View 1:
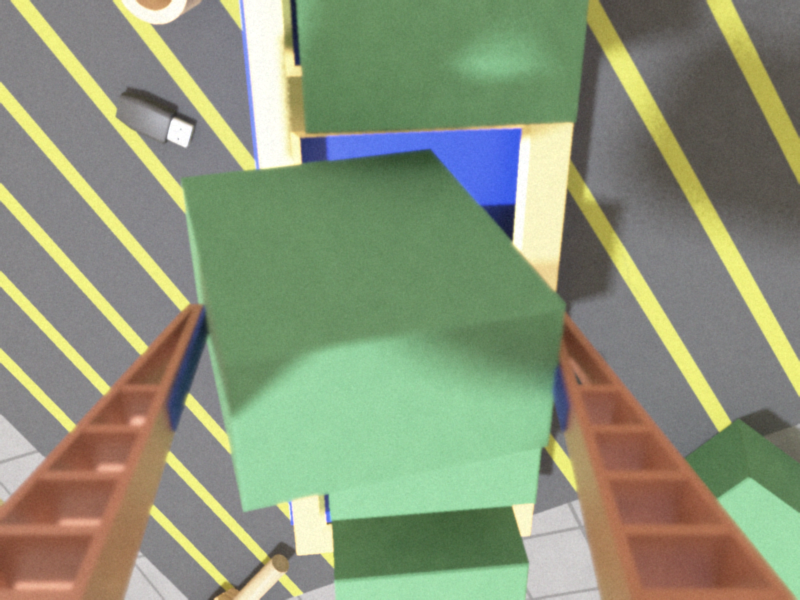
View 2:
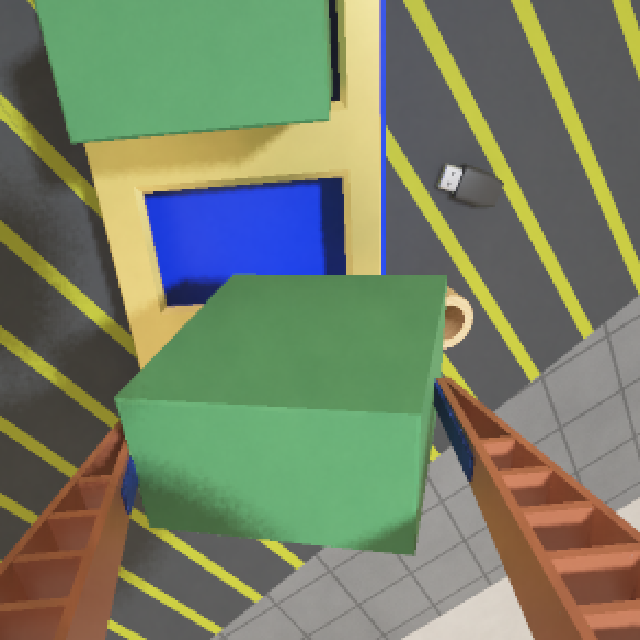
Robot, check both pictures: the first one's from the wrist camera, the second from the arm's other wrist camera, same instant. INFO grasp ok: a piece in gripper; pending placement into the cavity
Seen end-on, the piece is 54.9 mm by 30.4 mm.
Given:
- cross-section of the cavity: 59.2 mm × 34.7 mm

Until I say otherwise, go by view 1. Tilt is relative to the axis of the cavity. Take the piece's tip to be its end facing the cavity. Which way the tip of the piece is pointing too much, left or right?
It points too much to the left.
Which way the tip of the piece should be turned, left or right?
It should be turned to the right.
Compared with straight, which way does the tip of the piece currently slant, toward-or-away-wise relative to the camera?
Toward the camera
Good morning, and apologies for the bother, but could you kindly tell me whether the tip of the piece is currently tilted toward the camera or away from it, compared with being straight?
Toward
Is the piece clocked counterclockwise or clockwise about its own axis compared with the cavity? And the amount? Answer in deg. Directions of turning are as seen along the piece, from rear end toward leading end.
0°
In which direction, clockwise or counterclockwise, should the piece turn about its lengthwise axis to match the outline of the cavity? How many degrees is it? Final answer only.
0°
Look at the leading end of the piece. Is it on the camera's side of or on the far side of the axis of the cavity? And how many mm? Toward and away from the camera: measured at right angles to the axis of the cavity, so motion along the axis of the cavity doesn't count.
Camera's side, 15.5 mm
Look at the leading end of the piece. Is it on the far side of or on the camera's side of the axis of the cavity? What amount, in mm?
Camera's side, 15.5 mm
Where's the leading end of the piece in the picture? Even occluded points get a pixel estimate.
[313, 223]
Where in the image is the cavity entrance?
[412, 194]
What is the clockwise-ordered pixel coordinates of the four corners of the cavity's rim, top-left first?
[299, 139], [523, 129], [514, 245], [307, 256]
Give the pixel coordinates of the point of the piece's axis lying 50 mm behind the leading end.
[372, 346]
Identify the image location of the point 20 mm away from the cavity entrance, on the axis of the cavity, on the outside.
[421, 227]
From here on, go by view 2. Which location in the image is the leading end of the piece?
[338, 331]
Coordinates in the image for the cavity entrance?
[248, 247]
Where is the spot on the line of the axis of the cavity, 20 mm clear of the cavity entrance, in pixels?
[240, 268]
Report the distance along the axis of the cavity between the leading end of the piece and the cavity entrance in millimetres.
38.9 mm
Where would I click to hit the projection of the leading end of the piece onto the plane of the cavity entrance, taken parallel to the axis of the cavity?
[338, 281]
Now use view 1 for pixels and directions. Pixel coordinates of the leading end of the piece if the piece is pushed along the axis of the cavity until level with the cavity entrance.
[309, 157]
